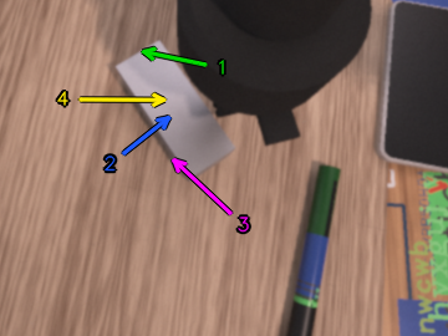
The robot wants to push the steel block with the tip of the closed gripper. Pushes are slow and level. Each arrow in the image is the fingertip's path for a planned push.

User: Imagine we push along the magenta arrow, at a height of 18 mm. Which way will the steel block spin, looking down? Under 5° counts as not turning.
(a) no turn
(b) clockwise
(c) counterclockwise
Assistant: b
